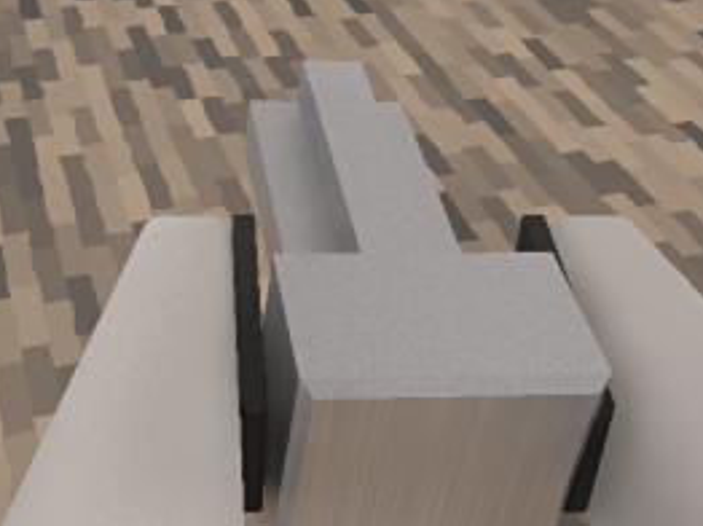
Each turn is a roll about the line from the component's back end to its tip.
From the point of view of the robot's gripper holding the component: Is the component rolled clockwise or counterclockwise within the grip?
clockwise
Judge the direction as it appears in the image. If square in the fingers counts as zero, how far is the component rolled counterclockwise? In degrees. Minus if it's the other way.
-4
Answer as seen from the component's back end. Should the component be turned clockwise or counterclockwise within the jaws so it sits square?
counterclockwise
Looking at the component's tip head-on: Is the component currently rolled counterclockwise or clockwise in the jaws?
counterclockwise
